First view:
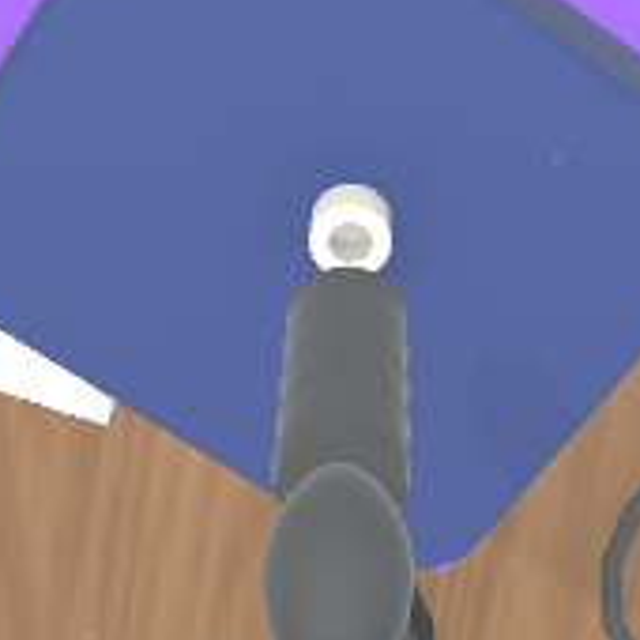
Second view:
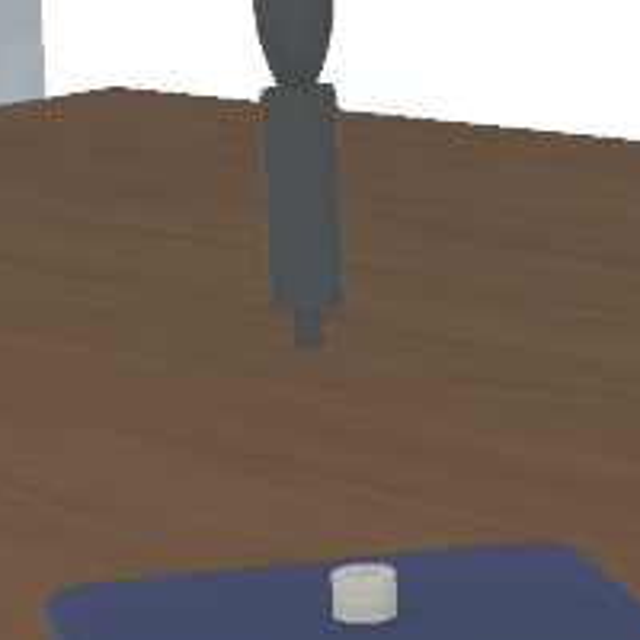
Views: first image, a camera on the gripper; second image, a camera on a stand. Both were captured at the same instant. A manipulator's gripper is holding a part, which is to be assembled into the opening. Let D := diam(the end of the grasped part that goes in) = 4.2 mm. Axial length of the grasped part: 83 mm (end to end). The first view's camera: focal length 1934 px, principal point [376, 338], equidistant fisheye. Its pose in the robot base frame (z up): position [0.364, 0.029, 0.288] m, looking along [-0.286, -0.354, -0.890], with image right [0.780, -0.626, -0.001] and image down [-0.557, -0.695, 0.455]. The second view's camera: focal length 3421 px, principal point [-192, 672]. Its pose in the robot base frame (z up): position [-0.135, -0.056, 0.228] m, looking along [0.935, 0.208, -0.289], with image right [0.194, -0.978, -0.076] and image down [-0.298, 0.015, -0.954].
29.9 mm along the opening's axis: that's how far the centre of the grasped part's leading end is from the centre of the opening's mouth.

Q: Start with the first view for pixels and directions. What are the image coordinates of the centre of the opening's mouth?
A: [350, 242]
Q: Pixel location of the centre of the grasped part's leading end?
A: [348, 292]
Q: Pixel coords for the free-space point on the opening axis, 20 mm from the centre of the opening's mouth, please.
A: [347, 328]
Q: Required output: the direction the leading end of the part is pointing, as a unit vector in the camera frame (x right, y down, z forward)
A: [0.00, -0.45, 0.90]
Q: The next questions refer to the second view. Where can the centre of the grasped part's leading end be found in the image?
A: [308, 345]
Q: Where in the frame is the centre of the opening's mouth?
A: [363, 572]
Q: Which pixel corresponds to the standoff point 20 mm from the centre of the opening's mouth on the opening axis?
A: [359, 426]
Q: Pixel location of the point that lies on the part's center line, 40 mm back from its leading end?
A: [295, 41]
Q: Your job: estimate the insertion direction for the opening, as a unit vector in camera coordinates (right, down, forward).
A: [0.08, 0.95, 0.29]
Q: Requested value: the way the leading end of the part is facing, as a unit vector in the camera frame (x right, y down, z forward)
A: [0.08, 0.96, 0.28]
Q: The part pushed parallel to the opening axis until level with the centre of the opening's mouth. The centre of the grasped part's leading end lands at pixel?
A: [316, 562]
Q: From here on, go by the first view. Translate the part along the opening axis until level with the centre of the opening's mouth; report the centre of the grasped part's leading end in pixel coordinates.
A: [352, 166]
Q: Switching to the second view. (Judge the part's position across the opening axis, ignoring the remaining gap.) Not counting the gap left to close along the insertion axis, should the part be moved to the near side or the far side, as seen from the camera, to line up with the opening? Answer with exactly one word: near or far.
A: near
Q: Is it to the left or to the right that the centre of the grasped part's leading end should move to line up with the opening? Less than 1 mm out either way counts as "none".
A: right
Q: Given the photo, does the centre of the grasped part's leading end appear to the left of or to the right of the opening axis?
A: left
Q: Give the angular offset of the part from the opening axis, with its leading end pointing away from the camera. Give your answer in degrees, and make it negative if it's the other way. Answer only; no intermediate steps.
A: 0
